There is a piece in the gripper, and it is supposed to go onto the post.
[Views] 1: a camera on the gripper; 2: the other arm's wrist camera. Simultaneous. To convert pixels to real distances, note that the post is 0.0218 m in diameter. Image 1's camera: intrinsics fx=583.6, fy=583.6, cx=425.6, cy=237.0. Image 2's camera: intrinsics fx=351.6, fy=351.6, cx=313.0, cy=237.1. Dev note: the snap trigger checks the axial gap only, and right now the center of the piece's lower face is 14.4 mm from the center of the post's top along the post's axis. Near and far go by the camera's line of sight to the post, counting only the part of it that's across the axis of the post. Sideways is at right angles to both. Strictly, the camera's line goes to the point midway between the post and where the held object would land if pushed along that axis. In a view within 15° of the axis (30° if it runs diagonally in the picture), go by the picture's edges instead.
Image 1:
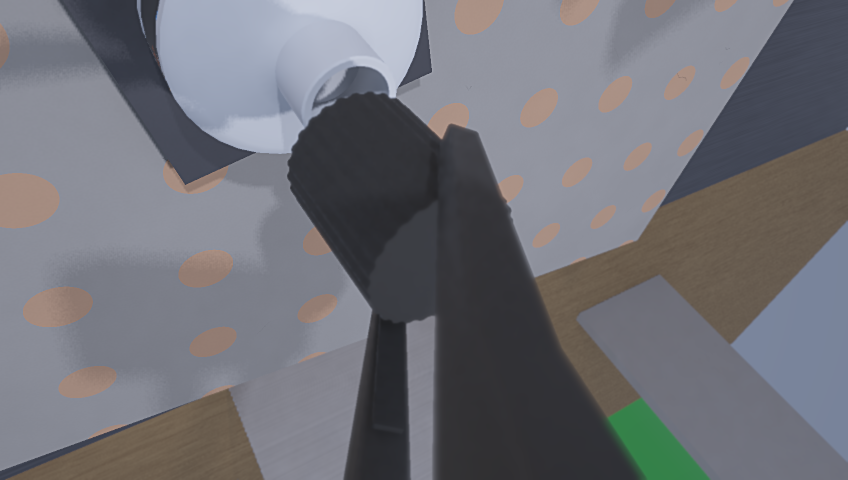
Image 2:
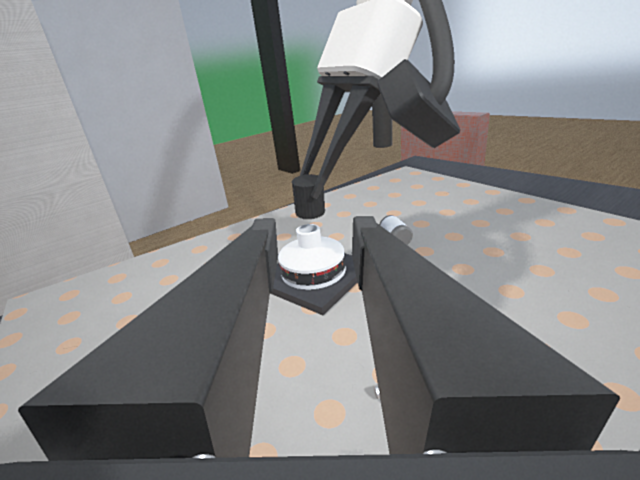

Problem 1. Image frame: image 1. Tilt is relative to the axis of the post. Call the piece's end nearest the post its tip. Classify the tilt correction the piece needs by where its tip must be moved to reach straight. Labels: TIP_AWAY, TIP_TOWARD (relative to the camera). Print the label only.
TIP_TOWARD
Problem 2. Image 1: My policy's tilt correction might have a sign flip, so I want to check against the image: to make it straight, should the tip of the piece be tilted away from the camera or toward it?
The tip should be tilted toward the camera.
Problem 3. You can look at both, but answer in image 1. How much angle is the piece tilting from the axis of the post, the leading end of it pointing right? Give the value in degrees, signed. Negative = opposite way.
-4
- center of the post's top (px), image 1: (351, 104)
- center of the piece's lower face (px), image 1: (355, 157)
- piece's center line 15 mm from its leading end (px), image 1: (393, 201)
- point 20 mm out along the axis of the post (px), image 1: (396, 162)
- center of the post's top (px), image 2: (307, 228)
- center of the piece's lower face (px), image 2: (310, 212)
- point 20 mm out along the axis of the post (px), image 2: (305, 209)
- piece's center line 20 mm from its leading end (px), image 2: (308, 192)
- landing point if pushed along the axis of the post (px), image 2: (312, 226)
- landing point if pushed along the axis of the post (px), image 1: (325, 115)
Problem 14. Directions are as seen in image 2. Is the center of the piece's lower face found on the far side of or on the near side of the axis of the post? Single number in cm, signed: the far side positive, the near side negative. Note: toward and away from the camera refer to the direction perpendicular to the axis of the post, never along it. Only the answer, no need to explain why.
0.44
